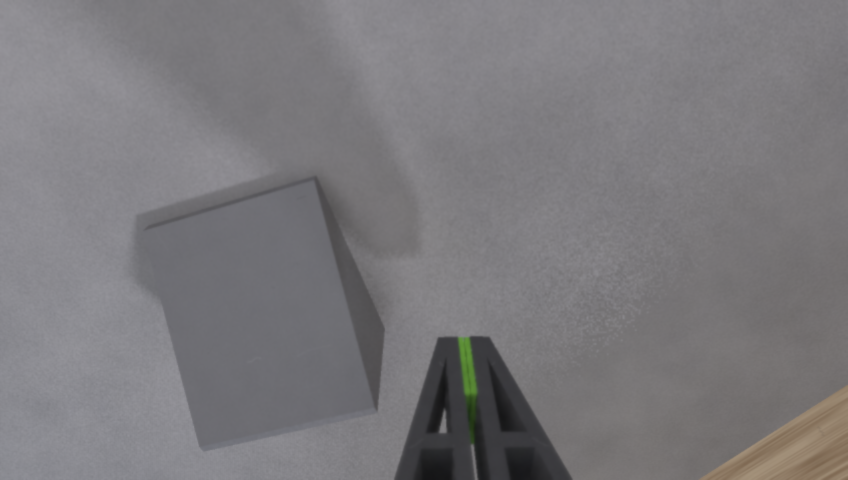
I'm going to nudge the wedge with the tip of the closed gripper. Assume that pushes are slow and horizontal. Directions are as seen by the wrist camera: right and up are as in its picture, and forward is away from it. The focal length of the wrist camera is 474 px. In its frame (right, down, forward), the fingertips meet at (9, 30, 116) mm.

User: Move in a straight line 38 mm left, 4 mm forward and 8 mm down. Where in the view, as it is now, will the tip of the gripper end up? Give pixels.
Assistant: (309, 388)

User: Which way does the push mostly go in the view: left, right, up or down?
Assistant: left

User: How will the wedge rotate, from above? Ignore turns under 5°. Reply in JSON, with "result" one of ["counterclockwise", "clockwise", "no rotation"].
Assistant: {"result": "clockwise"}
